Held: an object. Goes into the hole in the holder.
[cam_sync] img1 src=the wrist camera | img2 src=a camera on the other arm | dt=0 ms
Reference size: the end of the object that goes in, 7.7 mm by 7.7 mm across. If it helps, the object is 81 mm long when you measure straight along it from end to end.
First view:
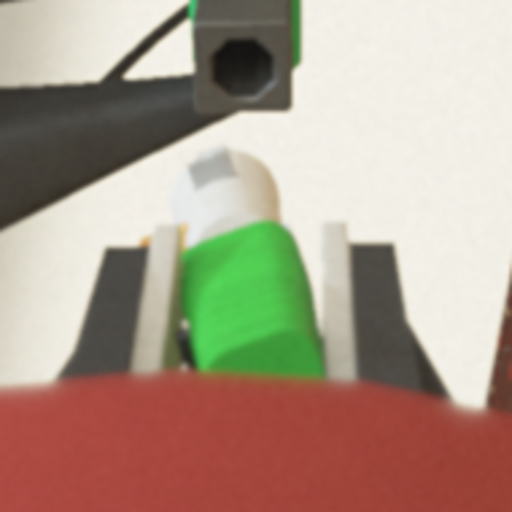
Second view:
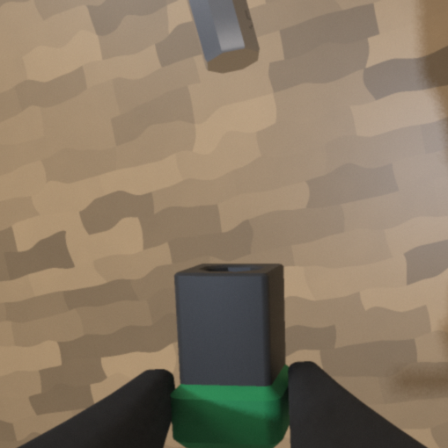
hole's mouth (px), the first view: x=242, y=69
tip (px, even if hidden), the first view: x=220, y=176
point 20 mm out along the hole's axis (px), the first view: x=237, y=130
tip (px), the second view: x=233, y=61
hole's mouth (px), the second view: x=232, y=267
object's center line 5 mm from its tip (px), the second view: x=223, y=26
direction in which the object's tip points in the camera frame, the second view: [0.26, 0.96, 0.07]
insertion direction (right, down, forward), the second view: [0.01, 0.98, 0.19]
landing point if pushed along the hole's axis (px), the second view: x=240, y=269
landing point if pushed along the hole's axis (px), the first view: x=229, y=81

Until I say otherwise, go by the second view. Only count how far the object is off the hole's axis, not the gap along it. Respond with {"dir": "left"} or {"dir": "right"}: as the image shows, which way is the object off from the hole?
{"dir": "right"}

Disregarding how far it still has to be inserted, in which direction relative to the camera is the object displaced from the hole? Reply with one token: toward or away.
toward

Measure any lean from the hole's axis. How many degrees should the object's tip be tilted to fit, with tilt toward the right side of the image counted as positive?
-13.6°

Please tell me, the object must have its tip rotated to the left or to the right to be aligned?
To the left.

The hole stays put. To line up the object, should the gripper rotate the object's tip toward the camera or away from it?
Rotate the tip 9.4° away from the camera.

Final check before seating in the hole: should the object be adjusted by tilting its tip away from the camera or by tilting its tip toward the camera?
It should be adjusted by tilting its tip 9.4° away from the camera.

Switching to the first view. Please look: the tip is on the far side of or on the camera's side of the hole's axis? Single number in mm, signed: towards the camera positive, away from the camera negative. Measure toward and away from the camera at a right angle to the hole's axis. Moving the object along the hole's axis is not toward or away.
-2.0

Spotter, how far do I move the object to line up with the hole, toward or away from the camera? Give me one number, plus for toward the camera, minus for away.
+2.0 mm
